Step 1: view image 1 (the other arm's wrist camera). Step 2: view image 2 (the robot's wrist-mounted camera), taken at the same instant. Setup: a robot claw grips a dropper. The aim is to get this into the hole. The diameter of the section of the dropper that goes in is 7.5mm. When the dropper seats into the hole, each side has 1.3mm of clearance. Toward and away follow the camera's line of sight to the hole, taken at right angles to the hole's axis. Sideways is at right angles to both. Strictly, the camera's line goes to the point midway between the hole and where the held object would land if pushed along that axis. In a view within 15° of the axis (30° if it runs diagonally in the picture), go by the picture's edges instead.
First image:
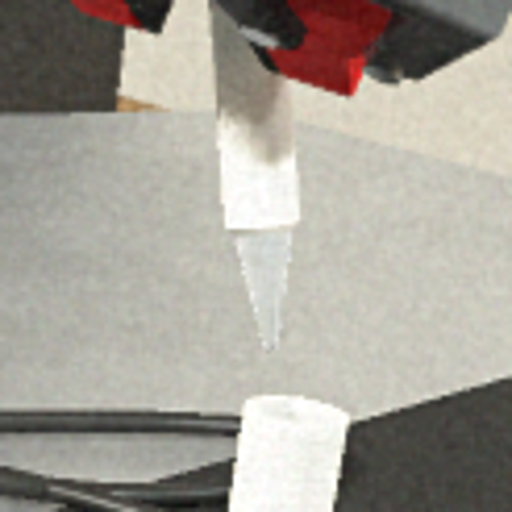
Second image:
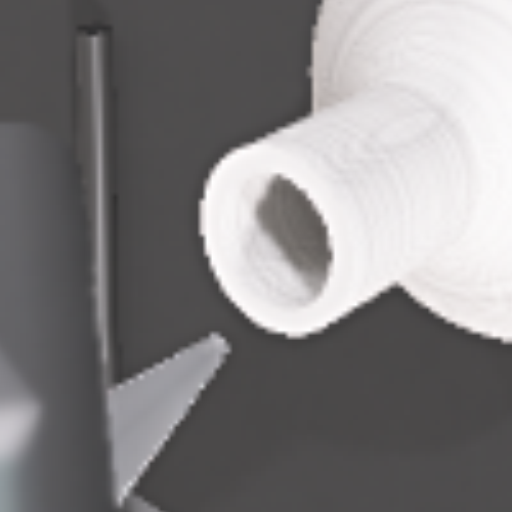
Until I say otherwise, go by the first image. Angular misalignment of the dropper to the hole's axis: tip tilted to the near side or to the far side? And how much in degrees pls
4° to the near side
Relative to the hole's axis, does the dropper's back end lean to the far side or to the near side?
far side
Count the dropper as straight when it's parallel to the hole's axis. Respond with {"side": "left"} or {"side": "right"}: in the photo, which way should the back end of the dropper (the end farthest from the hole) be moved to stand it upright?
{"side": "right"}
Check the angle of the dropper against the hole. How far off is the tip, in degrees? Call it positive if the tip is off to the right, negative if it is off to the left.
+13°
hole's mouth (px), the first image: (296, 411)
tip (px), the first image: (271, 349)
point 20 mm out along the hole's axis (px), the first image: (321, 259)
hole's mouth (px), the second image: (274, 241)
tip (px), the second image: (219, 344)
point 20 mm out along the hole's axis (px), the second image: (64, 347)
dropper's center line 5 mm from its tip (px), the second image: (170, 387)
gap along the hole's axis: 7.6 mm
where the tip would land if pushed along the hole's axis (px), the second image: (291, 303)
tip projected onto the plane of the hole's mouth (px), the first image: (262, 405)
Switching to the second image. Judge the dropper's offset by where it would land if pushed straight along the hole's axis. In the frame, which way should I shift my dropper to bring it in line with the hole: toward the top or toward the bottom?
top
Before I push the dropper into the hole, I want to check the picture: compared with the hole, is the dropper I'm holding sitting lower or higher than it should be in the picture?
lower
